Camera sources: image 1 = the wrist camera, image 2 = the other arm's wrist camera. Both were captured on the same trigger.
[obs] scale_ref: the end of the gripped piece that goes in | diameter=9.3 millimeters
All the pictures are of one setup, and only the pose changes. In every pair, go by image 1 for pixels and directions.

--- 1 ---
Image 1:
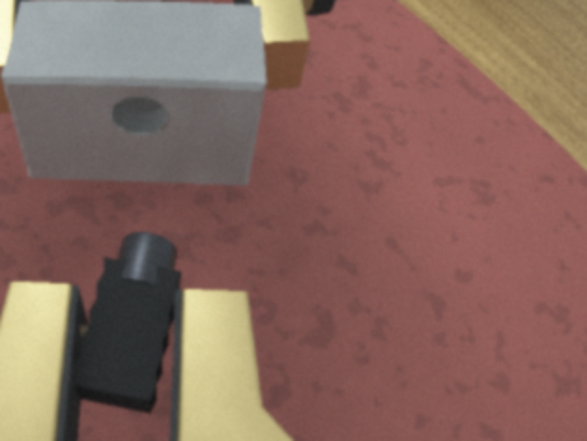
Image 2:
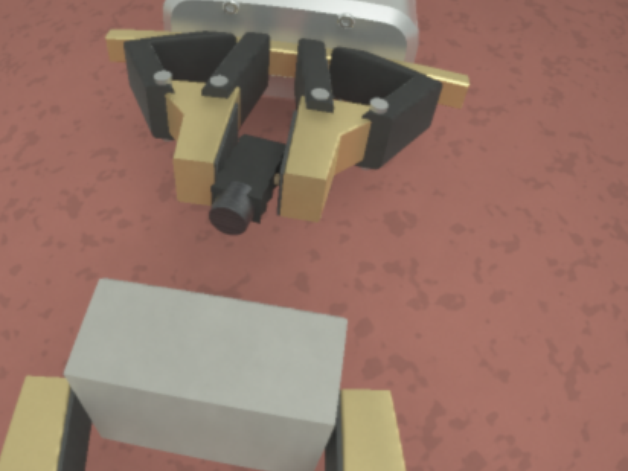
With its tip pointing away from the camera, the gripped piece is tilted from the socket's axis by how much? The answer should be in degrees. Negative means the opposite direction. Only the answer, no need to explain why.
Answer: -1

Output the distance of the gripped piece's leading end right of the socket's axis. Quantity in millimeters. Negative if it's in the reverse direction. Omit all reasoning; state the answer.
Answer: 3
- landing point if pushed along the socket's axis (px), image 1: [157, 120]

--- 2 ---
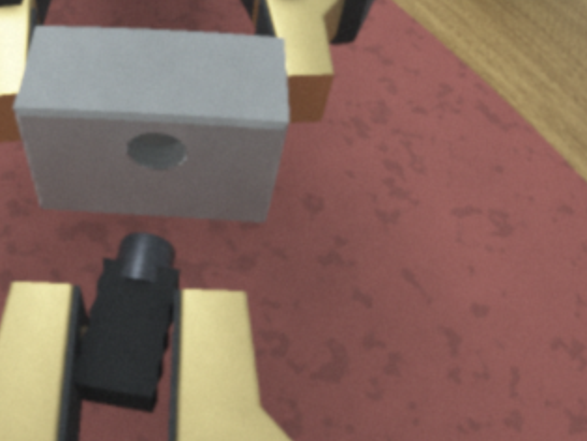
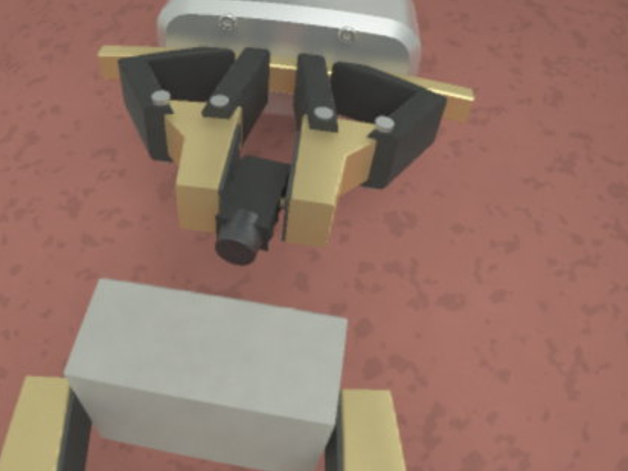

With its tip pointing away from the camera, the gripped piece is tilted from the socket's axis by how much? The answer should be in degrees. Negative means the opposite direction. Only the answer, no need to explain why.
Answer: 2

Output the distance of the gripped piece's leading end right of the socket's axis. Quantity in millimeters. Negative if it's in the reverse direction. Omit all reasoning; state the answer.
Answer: 0
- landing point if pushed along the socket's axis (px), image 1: [156, 157]
